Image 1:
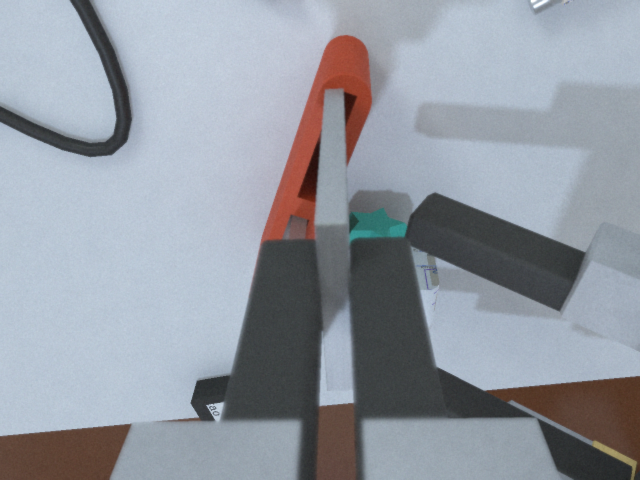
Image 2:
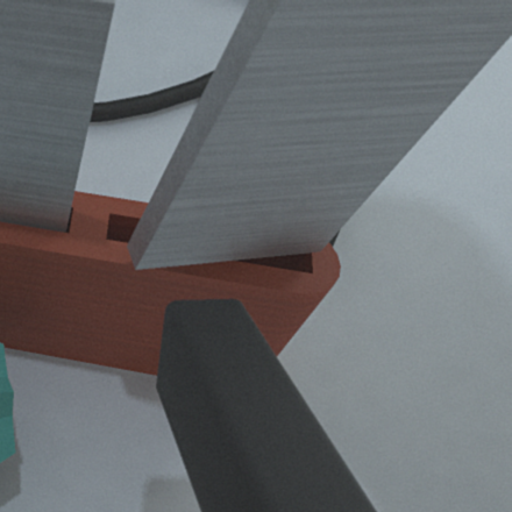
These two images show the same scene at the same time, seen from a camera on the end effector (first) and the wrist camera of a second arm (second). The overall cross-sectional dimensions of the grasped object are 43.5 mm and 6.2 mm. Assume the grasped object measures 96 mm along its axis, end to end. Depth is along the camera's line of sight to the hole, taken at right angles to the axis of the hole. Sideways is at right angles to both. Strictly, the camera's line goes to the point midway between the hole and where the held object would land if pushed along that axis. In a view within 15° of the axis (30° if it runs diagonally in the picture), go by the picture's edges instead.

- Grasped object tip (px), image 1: x=337, y=150
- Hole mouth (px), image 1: x=325, y=149
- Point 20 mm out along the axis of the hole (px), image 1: x=323, y=176
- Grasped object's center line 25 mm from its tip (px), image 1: x=337, y=178
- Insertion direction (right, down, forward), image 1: [0.04, -0.58, 0.81]
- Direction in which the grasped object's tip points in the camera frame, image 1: [0.02, -0.50, 0.86]
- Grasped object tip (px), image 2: x=224, y=249
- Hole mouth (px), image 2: x=208, y=242
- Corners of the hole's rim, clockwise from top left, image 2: x=109, y=213, x=311, y=246, x=313, y=273, x=106, y=239
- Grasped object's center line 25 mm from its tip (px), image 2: x=279, y=170
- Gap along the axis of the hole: 3.0 mm
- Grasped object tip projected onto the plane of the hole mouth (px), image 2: x=220, y=257
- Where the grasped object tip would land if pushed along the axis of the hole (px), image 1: x=337, y=146

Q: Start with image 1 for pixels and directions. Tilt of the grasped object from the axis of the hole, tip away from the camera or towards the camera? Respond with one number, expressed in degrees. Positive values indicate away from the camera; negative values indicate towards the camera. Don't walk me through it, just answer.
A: 5

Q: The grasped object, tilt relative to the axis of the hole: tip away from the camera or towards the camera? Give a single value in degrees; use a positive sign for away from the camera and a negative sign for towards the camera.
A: 5

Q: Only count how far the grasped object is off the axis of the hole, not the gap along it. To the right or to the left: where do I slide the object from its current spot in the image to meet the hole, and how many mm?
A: To the left, 4.2 mm

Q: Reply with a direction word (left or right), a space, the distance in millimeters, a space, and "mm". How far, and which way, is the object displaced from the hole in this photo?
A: right 4.2 mm

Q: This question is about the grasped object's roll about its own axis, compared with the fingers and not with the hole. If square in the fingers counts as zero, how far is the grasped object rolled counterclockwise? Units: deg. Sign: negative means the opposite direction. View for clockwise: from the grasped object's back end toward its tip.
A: 1

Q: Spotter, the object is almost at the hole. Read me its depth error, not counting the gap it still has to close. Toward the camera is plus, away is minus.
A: +1.5 mm

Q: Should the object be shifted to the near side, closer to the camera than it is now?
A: No

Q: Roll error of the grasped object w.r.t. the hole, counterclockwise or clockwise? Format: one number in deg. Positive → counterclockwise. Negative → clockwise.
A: 22

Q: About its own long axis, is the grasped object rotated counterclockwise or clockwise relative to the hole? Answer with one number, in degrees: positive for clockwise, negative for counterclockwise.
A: -22

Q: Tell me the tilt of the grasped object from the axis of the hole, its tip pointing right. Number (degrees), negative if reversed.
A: -1
